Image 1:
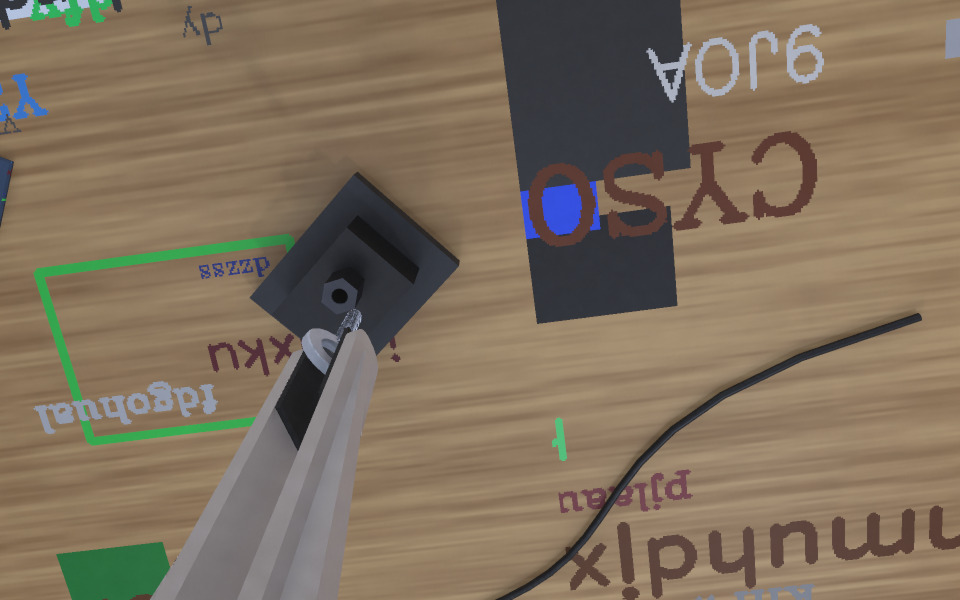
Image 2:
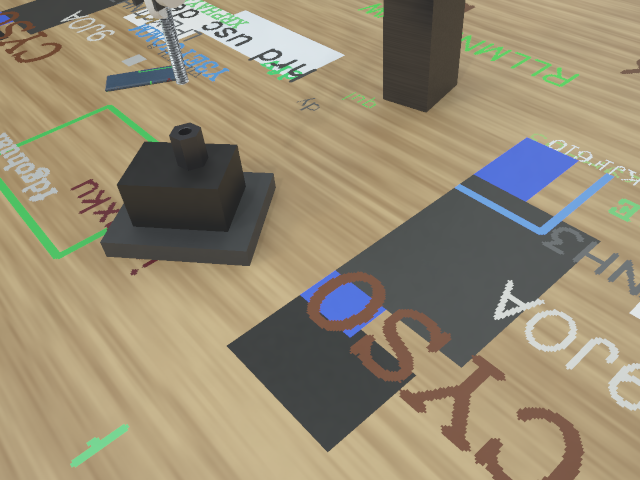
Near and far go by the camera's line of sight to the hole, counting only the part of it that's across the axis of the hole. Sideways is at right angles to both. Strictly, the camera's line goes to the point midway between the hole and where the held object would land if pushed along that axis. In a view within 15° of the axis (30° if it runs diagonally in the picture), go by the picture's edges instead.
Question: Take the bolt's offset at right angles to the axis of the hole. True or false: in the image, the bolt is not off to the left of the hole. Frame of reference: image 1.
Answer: True
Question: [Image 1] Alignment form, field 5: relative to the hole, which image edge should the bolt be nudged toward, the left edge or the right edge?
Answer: Left edge
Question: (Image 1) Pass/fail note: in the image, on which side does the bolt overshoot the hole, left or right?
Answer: Right
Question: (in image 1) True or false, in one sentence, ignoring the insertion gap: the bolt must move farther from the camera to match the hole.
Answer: True, it must move farther from the camera.
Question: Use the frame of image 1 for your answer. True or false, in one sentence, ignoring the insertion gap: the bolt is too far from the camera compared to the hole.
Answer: False, it is not too far from the camera.
